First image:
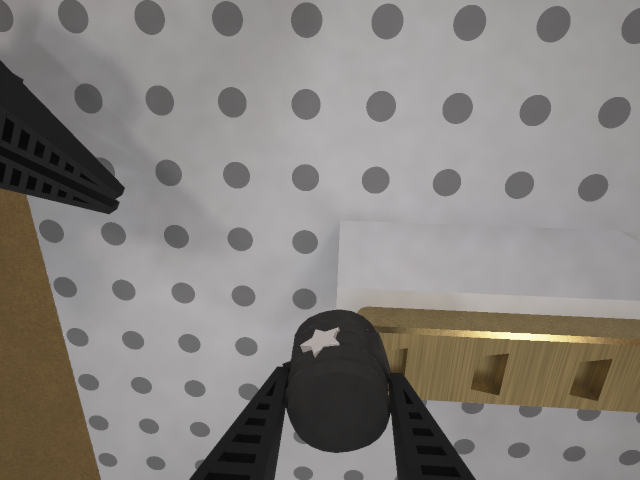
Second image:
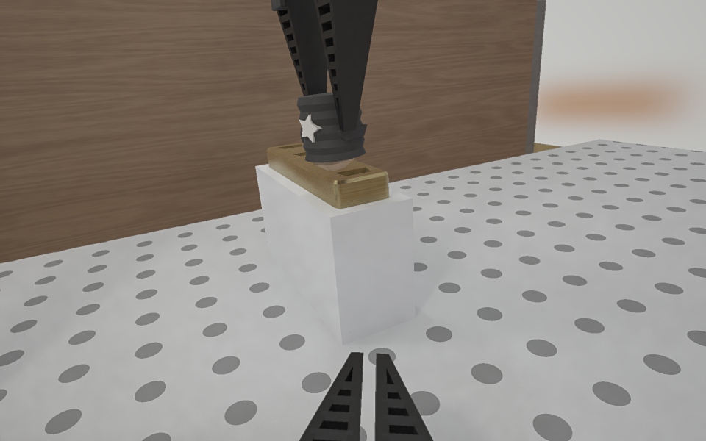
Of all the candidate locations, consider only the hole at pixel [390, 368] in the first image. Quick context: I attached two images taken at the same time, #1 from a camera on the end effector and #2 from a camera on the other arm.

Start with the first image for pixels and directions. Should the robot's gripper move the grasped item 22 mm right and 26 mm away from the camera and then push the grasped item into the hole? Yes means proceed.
No. Roll the grasped item 20.3° clockwise, as seen from its rear end. Then make that move, and push it straight in.
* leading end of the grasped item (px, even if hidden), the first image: (337, 337)
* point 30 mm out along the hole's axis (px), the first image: (398, 420)
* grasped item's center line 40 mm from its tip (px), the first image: (337, 408)
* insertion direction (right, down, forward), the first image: [0.06, -0.38, 0.92]
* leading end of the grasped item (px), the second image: (337, 168)
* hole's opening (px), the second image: (354, 171)
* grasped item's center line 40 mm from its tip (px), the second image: (328, 98)
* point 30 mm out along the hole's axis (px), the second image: (351, 126)
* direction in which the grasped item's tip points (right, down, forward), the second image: [0.11, 0.93, 0.34]
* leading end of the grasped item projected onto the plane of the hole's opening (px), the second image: (338, 185)
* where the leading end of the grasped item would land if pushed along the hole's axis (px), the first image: (337, 323)
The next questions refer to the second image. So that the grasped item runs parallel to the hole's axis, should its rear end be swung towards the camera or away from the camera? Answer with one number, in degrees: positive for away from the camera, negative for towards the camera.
-0.6
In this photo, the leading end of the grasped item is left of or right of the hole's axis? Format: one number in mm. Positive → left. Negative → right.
11
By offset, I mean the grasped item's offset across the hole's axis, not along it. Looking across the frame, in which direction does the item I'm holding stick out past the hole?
To the left.
